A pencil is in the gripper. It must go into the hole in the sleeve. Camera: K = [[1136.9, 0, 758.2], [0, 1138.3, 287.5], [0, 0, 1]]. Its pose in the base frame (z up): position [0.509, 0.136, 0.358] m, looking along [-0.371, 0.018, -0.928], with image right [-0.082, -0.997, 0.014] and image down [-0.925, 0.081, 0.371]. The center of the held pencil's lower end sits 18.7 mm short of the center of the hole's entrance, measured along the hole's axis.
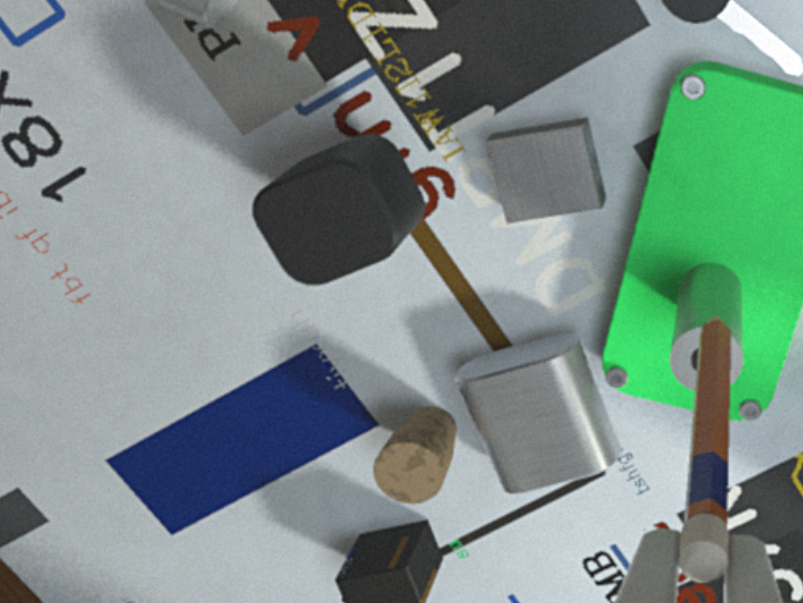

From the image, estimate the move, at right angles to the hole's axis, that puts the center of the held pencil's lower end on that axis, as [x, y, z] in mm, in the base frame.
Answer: [-19.5, 4.7, 0.0]
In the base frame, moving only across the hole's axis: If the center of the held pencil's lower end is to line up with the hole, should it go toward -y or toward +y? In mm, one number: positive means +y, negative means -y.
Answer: 5
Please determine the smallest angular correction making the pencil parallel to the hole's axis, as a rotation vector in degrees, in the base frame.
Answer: [0, 0, 0]
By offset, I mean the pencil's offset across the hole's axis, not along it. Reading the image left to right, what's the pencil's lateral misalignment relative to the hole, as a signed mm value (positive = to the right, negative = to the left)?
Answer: +2 mm
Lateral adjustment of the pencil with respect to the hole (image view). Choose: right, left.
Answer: Left
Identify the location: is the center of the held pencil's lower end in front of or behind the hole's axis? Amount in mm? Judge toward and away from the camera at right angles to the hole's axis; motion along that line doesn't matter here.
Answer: 20 mm in front
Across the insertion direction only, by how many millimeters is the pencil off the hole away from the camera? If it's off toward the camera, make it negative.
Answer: -20 mm
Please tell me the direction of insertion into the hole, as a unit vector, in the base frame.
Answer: [0.00, 0.00, -1.00]
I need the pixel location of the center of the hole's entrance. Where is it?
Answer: (706, 360)
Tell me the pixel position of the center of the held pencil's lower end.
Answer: (716, 316)
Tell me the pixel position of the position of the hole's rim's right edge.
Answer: (722, 361)
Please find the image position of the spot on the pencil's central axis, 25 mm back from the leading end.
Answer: (713, 364)
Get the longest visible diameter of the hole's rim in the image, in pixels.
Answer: 32
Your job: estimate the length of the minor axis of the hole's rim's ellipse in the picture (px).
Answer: 29
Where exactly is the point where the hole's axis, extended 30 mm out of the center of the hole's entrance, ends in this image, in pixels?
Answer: (702, 418)
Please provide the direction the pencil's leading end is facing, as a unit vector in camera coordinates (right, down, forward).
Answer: [-0.01, -0.37, 0.93]
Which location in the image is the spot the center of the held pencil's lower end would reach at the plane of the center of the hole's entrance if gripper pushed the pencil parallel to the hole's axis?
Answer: (717, 285)
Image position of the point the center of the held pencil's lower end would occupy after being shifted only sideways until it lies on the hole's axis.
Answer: (703, 395)
